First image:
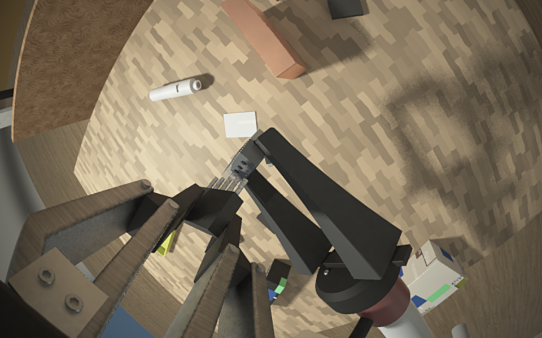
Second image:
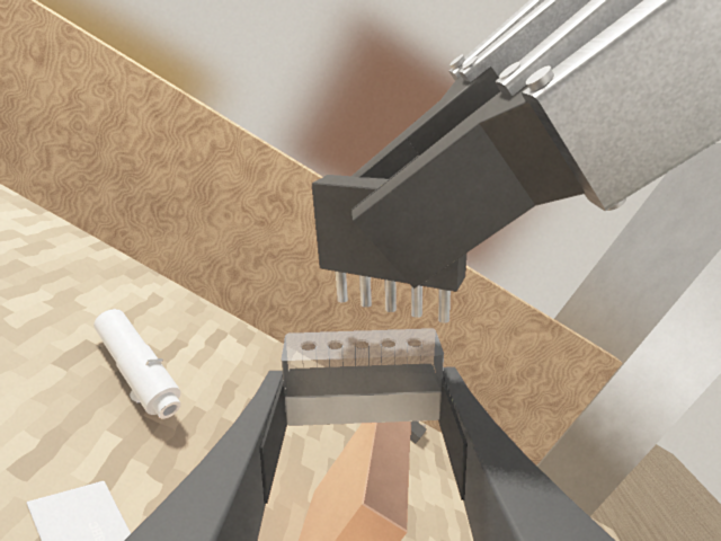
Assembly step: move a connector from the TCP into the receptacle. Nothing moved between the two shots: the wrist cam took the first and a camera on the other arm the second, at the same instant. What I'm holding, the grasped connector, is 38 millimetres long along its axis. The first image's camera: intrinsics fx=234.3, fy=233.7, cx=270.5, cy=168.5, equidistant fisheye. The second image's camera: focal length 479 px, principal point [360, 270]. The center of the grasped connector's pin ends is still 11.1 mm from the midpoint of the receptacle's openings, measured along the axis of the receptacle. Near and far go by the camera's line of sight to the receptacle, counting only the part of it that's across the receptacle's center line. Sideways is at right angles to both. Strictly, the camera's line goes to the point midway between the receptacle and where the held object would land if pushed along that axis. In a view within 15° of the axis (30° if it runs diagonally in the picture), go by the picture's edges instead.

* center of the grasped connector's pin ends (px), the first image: [230, 178]
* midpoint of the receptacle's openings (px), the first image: [236, 171]
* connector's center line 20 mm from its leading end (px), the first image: [212, 203]
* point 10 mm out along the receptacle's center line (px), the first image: [228, 182]
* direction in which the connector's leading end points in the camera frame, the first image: [0.49, -0.73, 0.48]
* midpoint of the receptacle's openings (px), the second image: [362, 343]
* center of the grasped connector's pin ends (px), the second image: [390, 309]
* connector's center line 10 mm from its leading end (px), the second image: [390, 279]
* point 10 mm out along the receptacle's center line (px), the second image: [361, 314]
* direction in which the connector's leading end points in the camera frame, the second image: [0.05, 0.90, 0.44]
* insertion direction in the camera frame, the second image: [0.01, 0.92, 0.39]
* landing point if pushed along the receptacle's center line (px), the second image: [390, 341]
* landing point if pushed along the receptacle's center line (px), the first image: [239, 167]
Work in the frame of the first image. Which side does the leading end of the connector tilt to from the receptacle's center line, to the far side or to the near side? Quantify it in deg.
2.4 degrees to the near side
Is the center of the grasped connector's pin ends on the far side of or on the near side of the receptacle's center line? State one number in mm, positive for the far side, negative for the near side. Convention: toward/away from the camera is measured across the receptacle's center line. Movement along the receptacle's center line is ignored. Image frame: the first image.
-8.7
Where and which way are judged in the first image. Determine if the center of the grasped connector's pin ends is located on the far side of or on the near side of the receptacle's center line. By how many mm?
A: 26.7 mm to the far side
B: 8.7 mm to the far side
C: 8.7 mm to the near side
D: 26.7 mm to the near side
C
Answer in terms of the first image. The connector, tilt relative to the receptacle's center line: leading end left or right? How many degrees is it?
2.8 degrees left
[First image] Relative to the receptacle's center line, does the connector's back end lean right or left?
right
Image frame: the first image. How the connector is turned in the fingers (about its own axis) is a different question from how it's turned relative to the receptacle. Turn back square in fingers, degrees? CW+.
-28.3°
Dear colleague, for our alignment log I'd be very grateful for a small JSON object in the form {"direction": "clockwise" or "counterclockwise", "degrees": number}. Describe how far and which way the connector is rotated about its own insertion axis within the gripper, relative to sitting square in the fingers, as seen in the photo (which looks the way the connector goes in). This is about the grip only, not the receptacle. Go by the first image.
{"direction": "clockwise", "degrees": 28.3}
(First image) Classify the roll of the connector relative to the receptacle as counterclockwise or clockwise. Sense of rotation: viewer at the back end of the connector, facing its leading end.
clockwise
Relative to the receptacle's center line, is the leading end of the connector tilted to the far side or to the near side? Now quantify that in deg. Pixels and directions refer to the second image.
2.9 degrees to the far side
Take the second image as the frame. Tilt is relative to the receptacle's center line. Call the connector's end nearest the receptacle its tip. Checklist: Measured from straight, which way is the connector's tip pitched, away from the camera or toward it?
The tip is pitched 2.9° away from the camera.
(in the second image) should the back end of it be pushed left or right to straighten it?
right
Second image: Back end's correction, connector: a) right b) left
a
